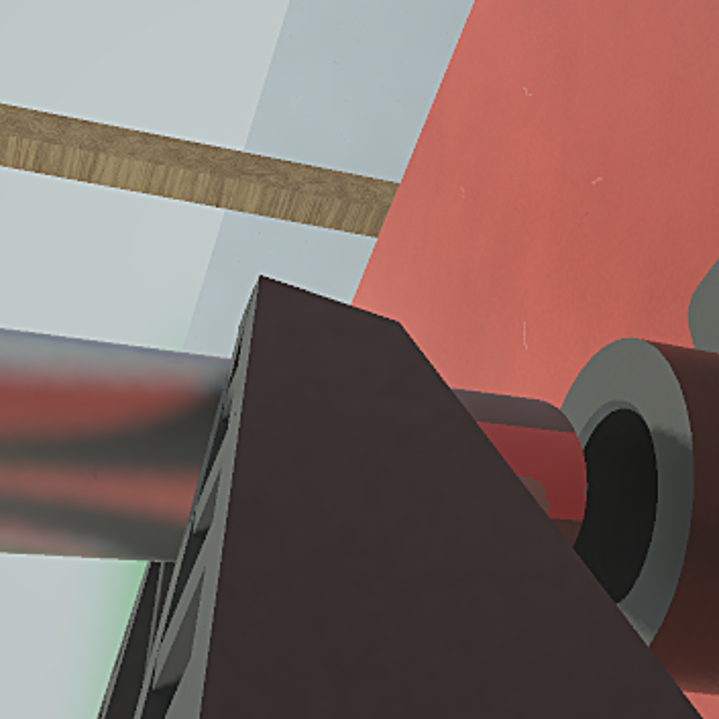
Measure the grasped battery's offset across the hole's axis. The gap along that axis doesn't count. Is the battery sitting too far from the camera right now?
No
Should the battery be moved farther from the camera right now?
Yes
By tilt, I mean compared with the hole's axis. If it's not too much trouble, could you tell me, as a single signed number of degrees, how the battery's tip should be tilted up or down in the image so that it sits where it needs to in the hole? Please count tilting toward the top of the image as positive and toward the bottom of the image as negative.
-2.7°
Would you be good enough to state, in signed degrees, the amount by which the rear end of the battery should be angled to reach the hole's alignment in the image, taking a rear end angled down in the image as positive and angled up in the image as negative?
-2.7°
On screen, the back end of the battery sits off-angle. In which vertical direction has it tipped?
Down
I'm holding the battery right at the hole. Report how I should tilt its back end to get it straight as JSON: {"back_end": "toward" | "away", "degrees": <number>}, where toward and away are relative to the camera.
{"back_end": "away", "degrees": 15.0}
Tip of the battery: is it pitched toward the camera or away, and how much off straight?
Away, 15.0°
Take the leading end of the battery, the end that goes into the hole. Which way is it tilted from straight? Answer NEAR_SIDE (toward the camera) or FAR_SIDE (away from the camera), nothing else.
FAR_SIDE
